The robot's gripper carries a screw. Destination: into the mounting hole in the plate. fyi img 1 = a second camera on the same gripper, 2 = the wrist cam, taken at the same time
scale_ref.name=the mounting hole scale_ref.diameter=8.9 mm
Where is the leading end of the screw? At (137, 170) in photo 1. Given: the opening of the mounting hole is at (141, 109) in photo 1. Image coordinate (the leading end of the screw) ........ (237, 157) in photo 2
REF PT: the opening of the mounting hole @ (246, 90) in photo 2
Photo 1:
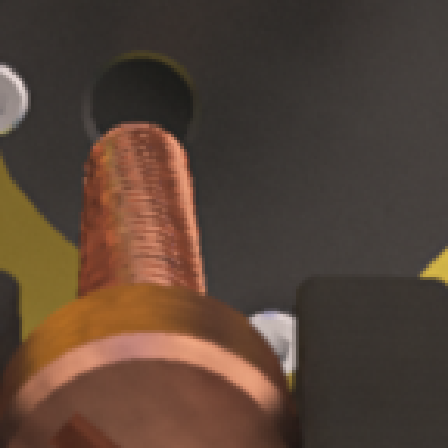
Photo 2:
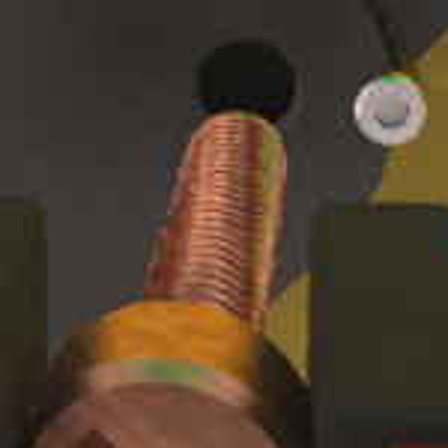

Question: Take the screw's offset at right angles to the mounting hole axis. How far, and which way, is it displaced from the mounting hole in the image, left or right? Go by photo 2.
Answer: 1 mm left
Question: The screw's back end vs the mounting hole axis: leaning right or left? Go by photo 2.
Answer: Left
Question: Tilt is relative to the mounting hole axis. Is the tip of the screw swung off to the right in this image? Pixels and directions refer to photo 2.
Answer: Yes.
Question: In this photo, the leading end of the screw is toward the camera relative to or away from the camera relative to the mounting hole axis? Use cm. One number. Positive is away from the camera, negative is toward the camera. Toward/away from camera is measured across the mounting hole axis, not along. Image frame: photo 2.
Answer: 0.0
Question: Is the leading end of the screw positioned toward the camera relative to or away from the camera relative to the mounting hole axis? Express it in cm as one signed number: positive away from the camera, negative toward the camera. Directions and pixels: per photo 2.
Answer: 0.0
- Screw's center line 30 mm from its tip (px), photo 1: (142, 353)
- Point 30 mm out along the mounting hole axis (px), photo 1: (112, 247)
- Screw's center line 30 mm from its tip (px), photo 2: (192, 356)
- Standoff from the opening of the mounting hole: 1.6 cm
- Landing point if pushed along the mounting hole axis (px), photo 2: (239, 91)
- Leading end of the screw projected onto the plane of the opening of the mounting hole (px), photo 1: (149, 108)
